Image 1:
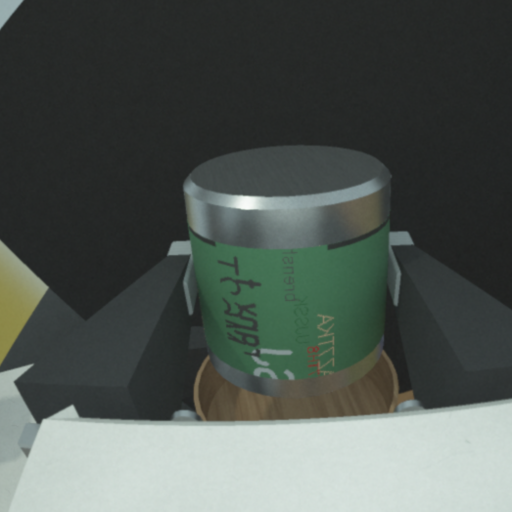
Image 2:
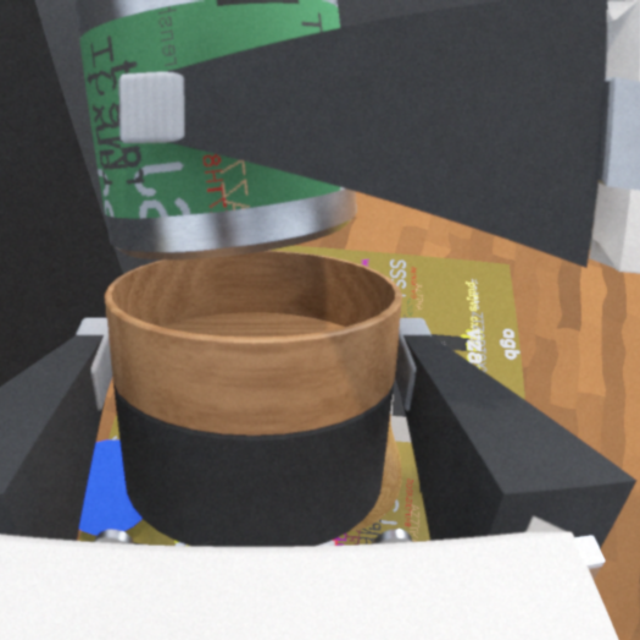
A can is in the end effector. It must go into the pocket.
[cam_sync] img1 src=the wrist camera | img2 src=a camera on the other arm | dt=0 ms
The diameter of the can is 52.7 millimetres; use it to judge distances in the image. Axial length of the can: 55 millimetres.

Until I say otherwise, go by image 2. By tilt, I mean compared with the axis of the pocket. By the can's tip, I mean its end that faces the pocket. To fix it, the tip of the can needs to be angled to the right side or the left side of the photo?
It needs to be angled to the left side.
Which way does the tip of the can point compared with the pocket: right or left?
Right
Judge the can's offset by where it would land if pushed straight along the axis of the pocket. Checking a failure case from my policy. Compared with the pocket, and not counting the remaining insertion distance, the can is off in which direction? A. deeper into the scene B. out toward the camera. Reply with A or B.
A
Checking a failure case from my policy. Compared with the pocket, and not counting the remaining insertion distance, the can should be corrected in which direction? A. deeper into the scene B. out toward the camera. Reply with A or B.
B
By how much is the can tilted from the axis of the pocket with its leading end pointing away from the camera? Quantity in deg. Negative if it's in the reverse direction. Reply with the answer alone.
-1
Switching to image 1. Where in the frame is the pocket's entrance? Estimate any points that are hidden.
x=295, y=381
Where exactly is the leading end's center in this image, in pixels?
x=295, y=344
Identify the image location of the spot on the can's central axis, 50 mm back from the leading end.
x=287, y=184
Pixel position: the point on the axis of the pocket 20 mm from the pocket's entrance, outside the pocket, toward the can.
x=293, y=333
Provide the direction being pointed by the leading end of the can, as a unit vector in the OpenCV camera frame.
[0.04, 0.91, 0.42]
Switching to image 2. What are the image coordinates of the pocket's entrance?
x=253, y=284
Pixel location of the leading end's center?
x=233, y=229
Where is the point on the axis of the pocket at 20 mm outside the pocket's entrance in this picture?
x=253, y=192
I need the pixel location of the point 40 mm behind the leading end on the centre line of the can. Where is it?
x=210, y=42
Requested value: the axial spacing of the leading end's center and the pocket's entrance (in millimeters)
11.8 mm
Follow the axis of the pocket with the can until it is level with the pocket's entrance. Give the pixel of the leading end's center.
x=234, y=283
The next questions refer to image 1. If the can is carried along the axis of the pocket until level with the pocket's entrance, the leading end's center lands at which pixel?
x=296, y=371
